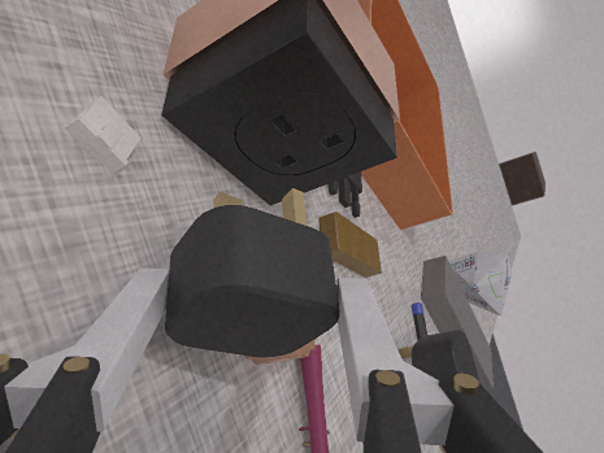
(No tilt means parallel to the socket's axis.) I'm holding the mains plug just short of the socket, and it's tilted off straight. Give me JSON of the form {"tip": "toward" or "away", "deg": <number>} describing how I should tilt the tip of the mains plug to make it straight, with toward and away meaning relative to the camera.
{"tip": "toward", "deg": 3.5}
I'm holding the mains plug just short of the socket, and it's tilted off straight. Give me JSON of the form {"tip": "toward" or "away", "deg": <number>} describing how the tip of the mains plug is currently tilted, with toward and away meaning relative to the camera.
{"tip": "away", "deg": 3.5}
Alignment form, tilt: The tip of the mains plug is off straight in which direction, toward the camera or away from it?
The tip is off straight by 3.5° away from the camera.
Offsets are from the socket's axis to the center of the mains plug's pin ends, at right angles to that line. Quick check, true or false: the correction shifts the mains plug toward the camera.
False
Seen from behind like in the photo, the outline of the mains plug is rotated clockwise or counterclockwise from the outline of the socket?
counterclockwise
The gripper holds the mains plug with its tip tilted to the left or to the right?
The tip is tilted to the left.
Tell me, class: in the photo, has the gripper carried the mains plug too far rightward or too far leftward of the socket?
It has carried it too far leftward.
